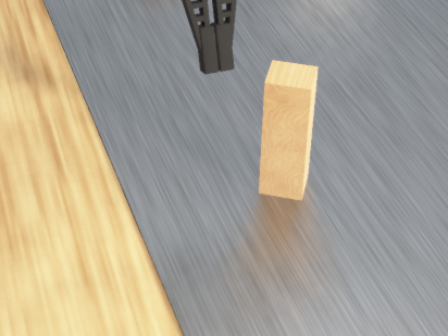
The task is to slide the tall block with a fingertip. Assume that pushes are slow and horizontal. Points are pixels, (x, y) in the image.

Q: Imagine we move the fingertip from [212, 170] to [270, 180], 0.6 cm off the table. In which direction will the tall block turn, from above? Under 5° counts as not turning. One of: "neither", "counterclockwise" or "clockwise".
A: counterclockwise
